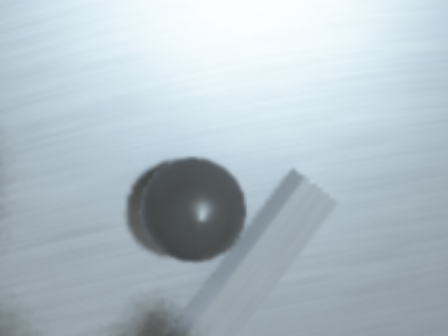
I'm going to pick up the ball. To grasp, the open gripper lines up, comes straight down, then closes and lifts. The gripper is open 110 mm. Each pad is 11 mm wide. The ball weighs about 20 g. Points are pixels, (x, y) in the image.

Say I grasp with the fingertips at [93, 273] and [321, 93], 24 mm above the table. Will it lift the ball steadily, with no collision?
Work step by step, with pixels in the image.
Way in: clear.
The fingers overlap it by 16 mm from their tips.
Width at the pads: 38 mm
Once gripped, the pads press on it about 15° from head-on.
Weight: about 20 g
Center of mass: [193, 209], 6 mm horizontally from the middle of where it's gripped
The pads can hold that.
Answer: Yes.
